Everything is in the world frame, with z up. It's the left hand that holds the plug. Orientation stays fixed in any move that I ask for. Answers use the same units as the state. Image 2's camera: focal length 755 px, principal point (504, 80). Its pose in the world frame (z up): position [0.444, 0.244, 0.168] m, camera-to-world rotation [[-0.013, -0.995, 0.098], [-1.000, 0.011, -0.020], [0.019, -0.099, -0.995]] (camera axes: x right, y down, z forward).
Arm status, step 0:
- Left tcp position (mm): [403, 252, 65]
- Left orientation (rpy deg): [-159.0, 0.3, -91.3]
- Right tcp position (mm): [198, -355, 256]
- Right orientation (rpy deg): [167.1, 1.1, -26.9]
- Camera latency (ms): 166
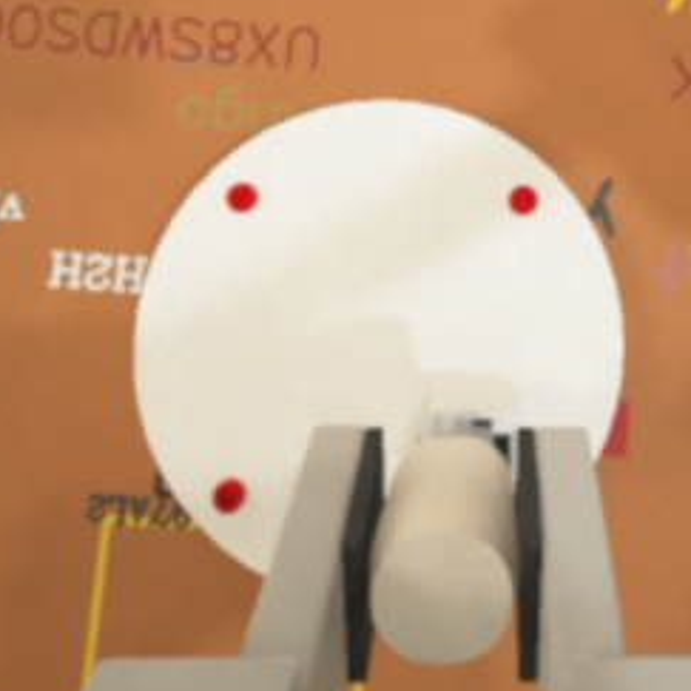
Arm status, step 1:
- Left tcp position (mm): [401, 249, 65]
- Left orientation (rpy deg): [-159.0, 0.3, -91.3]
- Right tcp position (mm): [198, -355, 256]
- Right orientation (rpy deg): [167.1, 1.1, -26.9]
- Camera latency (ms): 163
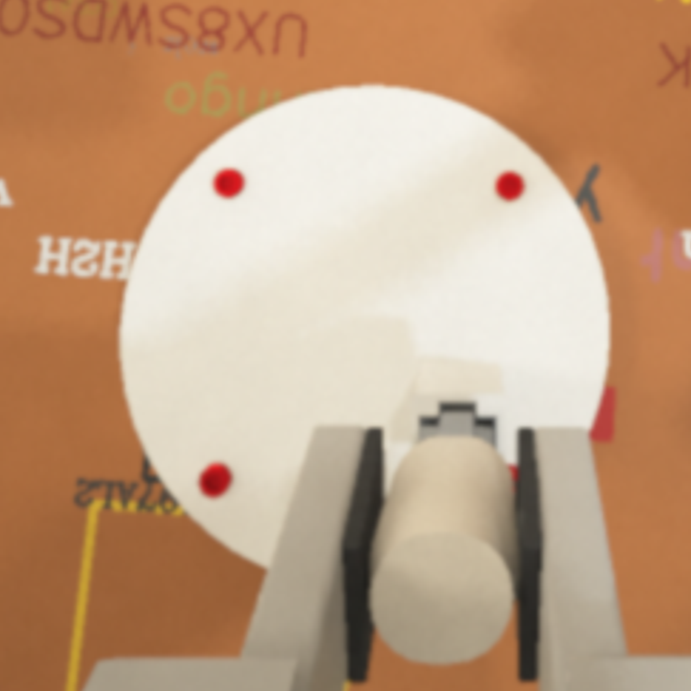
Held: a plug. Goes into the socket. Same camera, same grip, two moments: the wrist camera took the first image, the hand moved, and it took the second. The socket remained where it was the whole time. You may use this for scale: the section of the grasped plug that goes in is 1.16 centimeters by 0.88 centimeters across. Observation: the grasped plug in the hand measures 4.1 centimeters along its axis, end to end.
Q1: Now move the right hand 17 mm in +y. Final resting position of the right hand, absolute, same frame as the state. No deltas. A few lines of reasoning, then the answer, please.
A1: Now at [198, -355, 256]
Move by [0, 17, 0]
x: 198 + 0 = 198
y: -355 + 17 = -338
z: 256 + 0 = 256
Answer: [198, -338, 256]

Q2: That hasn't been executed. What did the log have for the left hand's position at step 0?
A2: [403, 252, 65]
